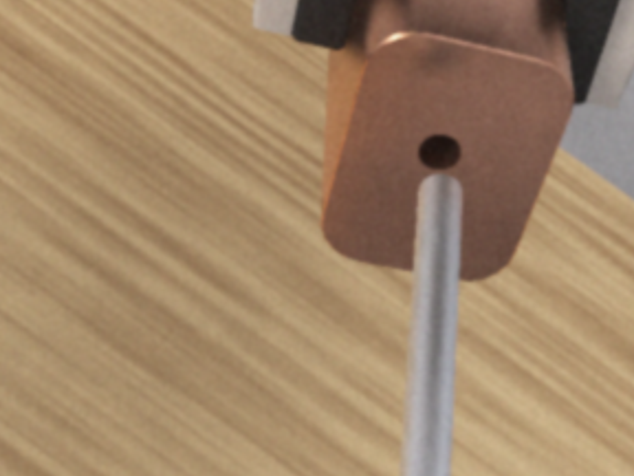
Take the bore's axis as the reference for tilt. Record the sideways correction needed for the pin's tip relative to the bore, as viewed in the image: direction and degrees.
Left, 3°
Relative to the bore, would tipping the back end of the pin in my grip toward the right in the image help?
Yes
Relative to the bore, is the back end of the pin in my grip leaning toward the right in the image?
No
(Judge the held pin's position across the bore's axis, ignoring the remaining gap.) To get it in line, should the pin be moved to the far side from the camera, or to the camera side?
To the far side from the camera, 3.9 mm.
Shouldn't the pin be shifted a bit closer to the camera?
No
